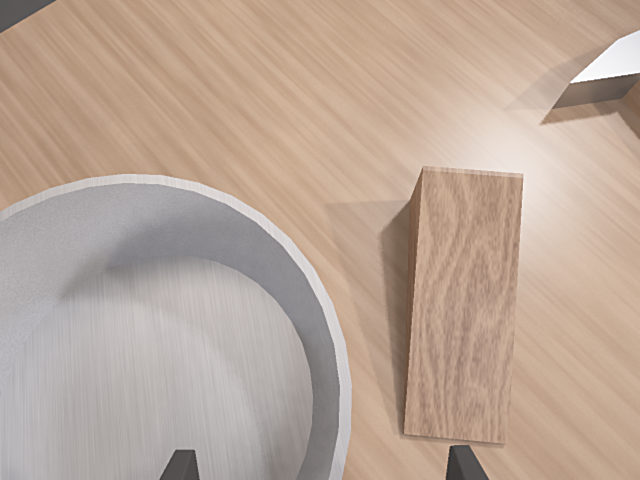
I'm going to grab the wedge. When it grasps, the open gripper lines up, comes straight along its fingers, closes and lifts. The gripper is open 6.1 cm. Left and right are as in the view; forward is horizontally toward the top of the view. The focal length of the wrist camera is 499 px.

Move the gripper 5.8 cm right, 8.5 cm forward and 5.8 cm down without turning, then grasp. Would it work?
Yes.

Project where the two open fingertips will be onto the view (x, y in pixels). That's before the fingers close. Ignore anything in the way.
[389, 229] and [537, 227]

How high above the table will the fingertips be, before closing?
1.9 cm

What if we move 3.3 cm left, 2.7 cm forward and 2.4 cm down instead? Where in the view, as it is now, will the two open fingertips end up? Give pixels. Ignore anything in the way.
[116, 366] and [314, 363]
